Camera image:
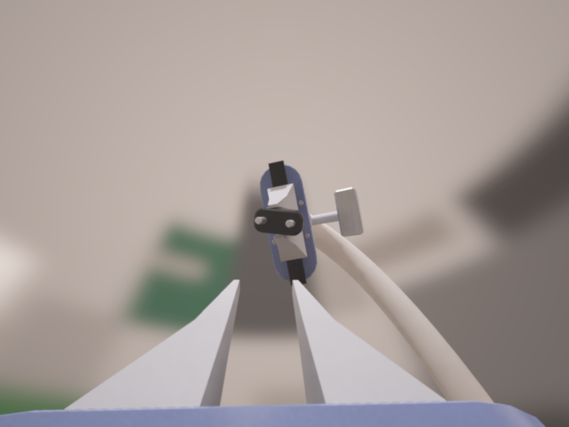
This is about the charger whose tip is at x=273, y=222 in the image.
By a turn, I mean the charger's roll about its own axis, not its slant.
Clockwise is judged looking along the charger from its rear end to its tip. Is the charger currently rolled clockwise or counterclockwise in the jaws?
counterclockwise
